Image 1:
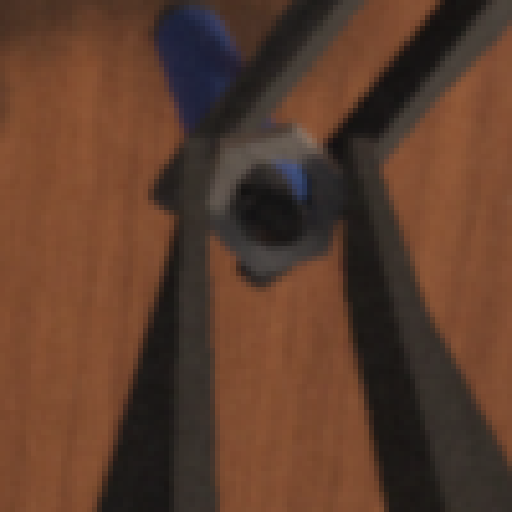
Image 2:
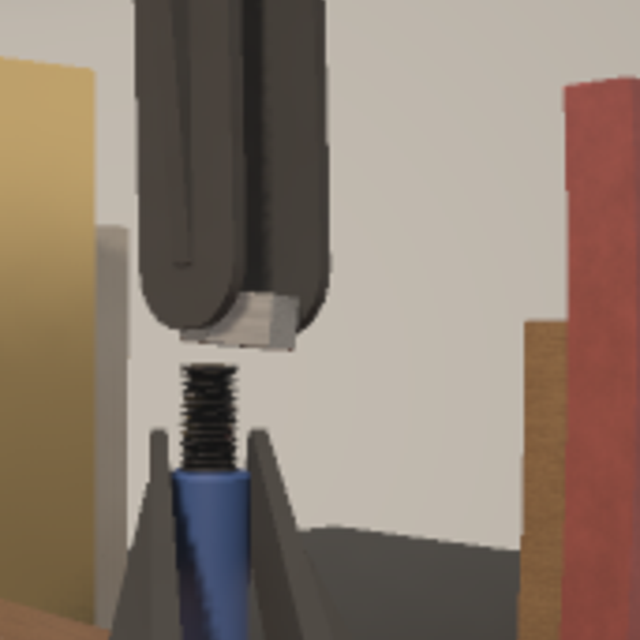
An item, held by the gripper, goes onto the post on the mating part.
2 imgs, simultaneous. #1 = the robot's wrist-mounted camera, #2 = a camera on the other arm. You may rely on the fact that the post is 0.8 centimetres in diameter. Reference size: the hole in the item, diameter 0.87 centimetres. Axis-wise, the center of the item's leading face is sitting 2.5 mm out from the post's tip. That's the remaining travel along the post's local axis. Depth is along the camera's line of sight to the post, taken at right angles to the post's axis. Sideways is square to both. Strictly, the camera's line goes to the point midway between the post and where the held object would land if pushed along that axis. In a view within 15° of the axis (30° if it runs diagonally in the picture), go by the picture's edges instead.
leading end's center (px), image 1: (272, 189)
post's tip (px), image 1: (270, 227)
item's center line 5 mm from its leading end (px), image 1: (274, 200)
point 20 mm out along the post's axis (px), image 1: (296, 287)
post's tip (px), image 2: (209, 365)
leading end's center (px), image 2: (236, 346)
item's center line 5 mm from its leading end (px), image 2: (240, 307)
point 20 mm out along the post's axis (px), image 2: (209, 210)
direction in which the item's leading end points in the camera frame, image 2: [-0.08, 1.00, 0.05]
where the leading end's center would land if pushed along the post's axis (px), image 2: (236, 366)
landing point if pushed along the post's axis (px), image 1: (269, 183)

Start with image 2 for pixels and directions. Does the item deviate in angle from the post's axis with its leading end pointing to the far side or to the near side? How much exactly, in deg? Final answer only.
1.2° to the near side

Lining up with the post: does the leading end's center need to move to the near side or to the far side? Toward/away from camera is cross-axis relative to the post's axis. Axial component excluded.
far side

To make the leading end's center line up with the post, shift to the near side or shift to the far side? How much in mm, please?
3 mm to the far side

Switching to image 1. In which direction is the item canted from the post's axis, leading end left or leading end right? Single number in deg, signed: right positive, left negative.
+2.8
